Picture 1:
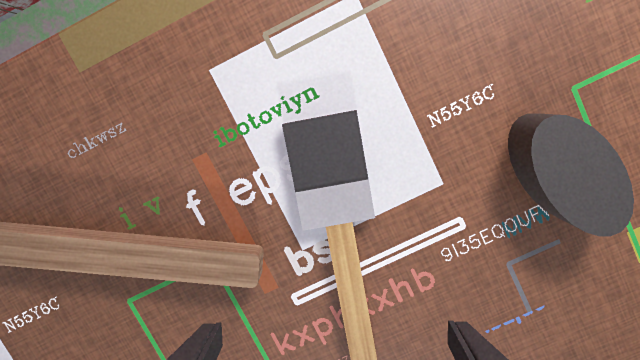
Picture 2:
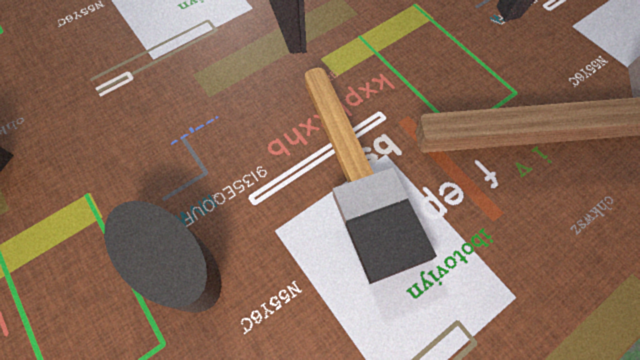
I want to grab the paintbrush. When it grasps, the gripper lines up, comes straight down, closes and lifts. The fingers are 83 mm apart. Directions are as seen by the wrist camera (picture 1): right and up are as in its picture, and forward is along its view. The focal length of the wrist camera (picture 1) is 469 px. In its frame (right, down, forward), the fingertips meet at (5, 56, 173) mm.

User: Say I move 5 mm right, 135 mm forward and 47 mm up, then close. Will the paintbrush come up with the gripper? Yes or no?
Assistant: Yes

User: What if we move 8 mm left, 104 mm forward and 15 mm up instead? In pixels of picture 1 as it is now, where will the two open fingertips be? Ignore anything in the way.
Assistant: (246, 250) and (386, 248)

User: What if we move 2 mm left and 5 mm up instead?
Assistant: (216, 321) and (441, 319)
